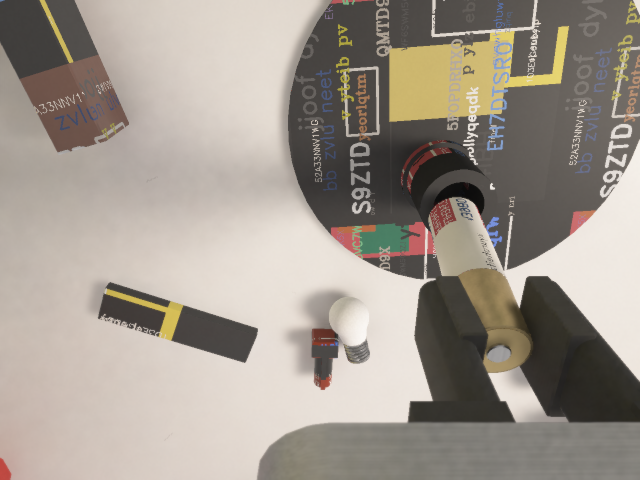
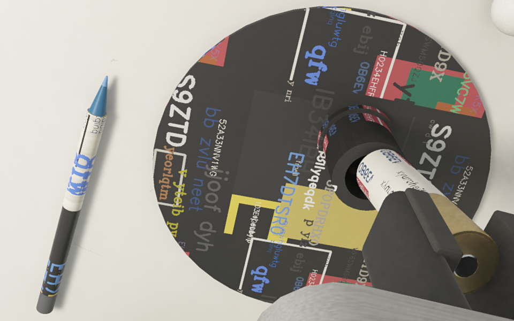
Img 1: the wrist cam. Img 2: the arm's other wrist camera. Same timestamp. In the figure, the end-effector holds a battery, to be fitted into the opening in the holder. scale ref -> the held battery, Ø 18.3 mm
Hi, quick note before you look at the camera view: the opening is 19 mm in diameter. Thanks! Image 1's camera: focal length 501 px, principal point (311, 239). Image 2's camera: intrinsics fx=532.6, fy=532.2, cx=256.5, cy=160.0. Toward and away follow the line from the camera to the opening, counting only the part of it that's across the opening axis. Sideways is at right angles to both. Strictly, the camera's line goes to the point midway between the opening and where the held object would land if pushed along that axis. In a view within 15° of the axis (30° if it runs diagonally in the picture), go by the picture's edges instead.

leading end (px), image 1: (453, 218)
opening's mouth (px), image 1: (458, 206)
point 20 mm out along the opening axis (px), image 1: (474, 229)
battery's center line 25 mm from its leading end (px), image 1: (467, 259)
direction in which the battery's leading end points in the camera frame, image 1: [0.05, -0.57, 0.82]
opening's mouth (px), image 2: (370, 177)
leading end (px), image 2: (381, 173)
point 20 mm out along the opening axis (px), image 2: (382, 206)
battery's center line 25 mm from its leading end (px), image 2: (405, 200)
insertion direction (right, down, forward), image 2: [0.00, -0.44, 0.90]
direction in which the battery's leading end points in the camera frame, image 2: [-0.09, -0.32, 0.94]
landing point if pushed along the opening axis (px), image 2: (380, 170)
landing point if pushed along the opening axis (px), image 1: (451, 215)
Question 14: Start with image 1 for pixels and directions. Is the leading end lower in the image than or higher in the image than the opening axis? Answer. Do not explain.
lower
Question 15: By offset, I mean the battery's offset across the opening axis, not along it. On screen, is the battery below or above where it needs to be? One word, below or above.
below
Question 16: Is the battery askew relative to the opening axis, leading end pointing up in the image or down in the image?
up
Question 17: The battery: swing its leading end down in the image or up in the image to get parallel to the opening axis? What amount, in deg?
8.7 degrees down
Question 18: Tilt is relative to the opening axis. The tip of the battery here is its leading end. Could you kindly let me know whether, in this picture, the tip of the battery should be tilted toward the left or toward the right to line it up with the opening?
The tip should be tilted toward the left.
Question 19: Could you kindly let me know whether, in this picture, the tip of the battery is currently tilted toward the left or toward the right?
The tip is tilted toward the right.
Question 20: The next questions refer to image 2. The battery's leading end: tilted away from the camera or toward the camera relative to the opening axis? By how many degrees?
4.7 degrees away
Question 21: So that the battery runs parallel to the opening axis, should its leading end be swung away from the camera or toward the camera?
toward
